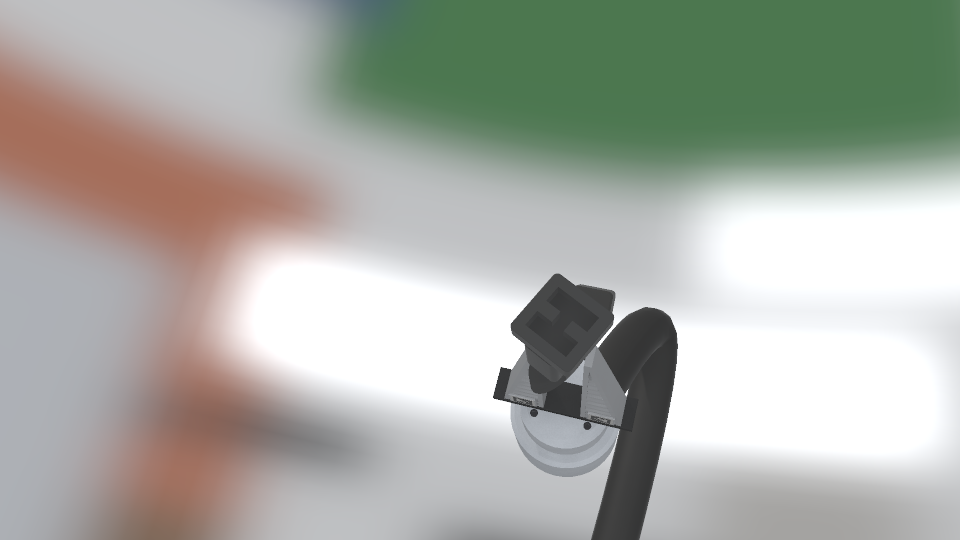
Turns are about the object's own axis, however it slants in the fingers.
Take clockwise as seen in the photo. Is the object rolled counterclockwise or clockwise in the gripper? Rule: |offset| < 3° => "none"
clockwise

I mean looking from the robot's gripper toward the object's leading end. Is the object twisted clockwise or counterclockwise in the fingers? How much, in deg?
counterclockwise, 26°

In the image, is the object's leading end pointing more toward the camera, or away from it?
toward

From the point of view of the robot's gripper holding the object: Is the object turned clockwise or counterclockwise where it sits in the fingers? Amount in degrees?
counterclockwise, 26°
